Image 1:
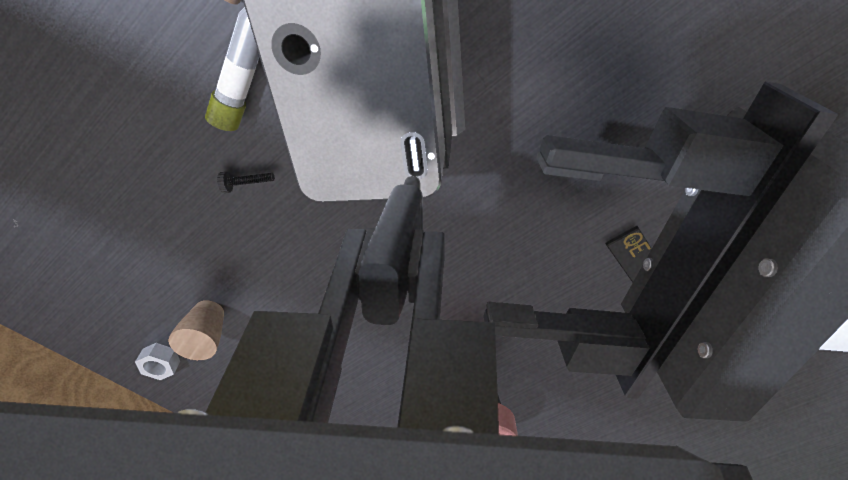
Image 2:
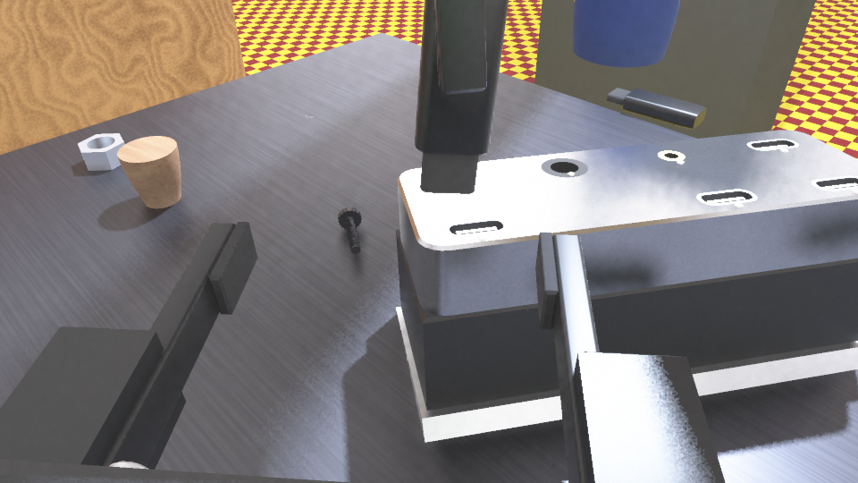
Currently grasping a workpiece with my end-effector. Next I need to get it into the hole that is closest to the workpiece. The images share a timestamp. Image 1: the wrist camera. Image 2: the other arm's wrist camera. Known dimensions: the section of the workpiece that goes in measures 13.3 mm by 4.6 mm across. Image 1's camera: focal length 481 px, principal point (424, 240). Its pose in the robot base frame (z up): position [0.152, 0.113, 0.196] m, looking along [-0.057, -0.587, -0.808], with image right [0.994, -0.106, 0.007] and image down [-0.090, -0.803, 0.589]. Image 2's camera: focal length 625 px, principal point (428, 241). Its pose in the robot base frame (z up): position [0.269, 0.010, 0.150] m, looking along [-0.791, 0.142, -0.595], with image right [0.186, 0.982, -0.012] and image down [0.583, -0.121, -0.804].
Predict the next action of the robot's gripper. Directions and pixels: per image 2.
Swing the workpiece's rear end 6 deg left and 3 deg closer to the camera, pivoting on its tip. Turn it 5 deg counterclockwise, as seen from its rear end. Shift the workpiece 7 mm right and 2 mm farther from the camera. Then push it straight in.
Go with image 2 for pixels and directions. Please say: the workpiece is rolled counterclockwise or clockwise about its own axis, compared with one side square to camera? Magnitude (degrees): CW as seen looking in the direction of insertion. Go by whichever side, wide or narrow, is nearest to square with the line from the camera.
Counterclockwise, 9 deg
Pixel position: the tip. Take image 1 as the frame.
(413, 196)
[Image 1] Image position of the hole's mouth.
(414, 156)
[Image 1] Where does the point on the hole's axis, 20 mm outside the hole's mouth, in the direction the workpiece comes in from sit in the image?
(406, 189)
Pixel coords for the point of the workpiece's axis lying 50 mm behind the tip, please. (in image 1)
(379, 294)
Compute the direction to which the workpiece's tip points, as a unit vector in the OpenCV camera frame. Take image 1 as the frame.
[0.12, -0.50, 0.86]
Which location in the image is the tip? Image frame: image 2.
(447, 189)
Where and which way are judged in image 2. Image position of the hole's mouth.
(476, 227)
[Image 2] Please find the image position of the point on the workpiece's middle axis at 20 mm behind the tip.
(455, 110)
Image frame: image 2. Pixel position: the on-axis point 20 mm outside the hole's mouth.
(477, 154)
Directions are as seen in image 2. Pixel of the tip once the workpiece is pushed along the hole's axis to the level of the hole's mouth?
(448, 231)
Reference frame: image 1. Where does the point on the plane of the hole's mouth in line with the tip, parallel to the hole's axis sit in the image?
(417, 177)
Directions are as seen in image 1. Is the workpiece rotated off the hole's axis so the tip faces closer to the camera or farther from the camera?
Farther
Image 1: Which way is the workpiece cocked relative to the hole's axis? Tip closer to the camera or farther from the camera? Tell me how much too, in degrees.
Farther, 6 deg
